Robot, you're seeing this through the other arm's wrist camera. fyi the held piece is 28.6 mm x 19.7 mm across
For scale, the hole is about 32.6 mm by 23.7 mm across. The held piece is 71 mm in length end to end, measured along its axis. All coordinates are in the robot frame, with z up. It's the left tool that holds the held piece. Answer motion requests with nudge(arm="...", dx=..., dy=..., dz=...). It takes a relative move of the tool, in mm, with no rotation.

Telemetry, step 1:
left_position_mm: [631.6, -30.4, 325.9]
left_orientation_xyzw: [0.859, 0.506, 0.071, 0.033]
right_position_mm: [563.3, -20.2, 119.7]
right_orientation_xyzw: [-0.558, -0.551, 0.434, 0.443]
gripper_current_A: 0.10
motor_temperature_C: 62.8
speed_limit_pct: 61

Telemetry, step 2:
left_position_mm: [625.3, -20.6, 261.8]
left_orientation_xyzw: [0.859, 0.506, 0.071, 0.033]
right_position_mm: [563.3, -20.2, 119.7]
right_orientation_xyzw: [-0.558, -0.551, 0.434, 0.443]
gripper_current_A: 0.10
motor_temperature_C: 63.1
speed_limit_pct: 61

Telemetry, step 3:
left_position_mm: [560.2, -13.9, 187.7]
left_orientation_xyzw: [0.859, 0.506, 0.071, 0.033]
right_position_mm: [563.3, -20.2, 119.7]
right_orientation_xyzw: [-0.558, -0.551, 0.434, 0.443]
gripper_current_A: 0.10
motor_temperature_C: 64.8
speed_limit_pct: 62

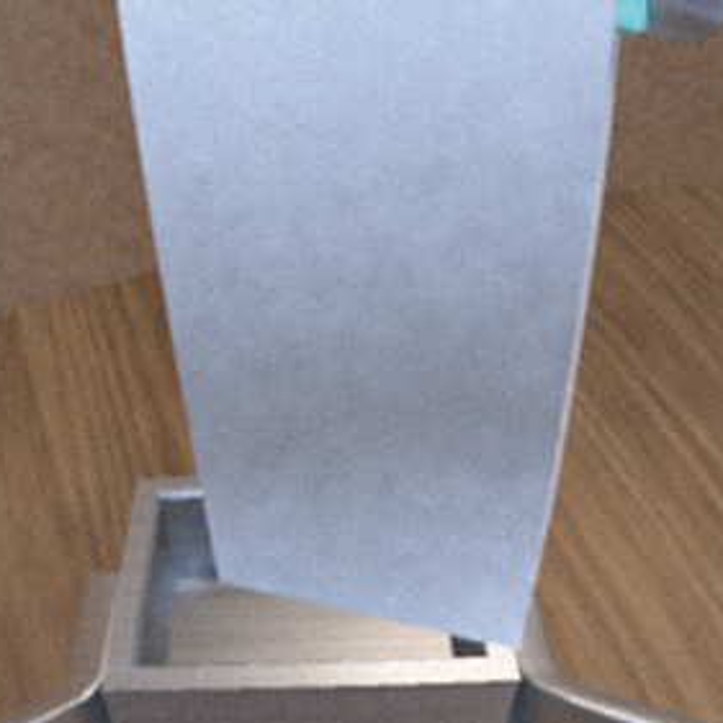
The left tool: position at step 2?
[625.3, -20.6, 261.8]

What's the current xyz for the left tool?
[560.2, -13.9, 187.7]

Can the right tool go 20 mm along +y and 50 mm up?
nudge(arm="right", dx=0.0, dy=20.0, dz=50.0)

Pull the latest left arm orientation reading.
[0.859, 0.506, 0.071, 0.033]
